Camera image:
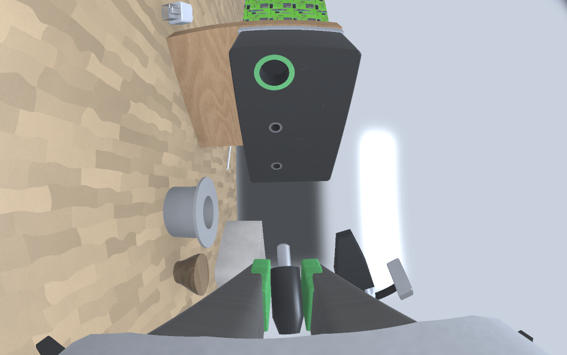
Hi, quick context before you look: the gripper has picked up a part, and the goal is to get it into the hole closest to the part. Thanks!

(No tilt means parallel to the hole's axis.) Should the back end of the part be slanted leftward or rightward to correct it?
It should be slanted leftward.
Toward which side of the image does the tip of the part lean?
Left
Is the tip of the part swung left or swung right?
It's swung left.
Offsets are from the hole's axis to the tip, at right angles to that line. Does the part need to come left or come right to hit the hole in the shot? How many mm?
Left, 2.4 mm
